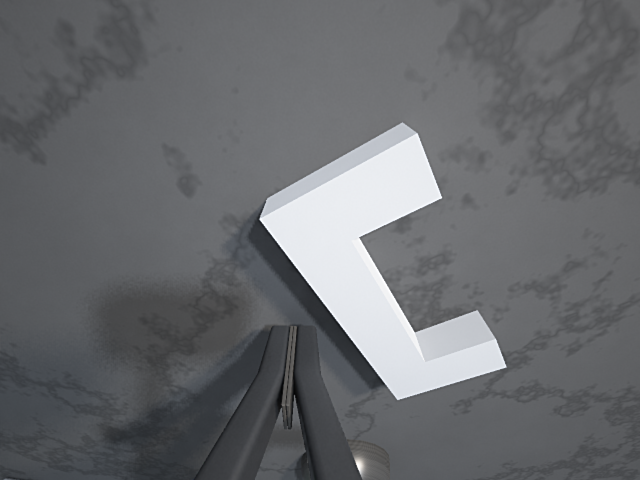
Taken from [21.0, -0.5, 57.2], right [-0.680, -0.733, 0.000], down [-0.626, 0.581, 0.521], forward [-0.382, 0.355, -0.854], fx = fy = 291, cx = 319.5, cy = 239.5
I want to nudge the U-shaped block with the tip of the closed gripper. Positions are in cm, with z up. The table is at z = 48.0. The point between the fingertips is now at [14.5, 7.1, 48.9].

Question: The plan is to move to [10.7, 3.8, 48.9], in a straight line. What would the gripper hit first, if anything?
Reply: The U-shaped block
